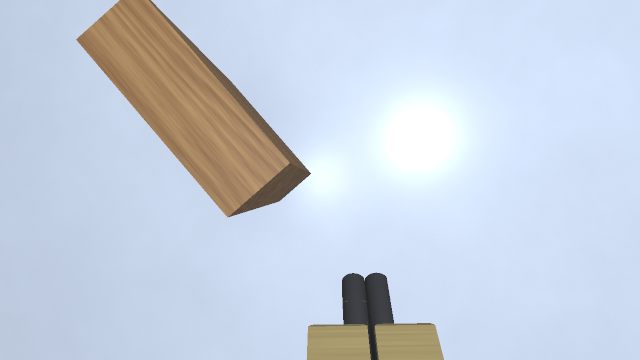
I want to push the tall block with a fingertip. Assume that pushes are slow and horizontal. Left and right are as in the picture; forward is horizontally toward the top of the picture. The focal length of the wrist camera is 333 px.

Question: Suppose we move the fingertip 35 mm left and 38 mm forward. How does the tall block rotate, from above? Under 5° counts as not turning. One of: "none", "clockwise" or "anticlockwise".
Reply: none

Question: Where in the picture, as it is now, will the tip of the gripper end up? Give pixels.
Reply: [270, 182]

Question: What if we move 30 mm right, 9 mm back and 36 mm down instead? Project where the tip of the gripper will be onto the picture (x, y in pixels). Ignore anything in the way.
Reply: [420, 282]

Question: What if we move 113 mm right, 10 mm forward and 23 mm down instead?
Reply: [627, 250]

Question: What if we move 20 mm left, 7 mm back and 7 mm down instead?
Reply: [311, 297]

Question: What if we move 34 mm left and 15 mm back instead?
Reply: [272, 325]

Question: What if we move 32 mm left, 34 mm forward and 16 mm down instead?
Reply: [282, 191]

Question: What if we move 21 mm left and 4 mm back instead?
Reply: [305, 297]
